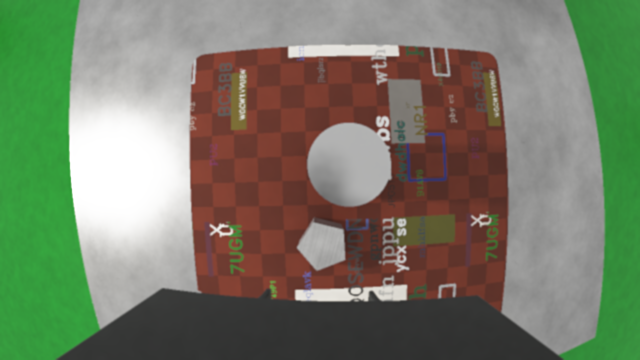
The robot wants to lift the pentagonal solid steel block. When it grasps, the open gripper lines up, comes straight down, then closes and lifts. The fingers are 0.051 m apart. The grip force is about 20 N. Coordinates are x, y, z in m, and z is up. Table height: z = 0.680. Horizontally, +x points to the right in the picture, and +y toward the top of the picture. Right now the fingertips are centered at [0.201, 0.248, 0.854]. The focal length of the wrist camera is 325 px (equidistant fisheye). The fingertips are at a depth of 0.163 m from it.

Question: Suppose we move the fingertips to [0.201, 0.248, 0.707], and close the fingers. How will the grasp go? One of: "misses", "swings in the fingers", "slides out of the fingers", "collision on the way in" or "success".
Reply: success
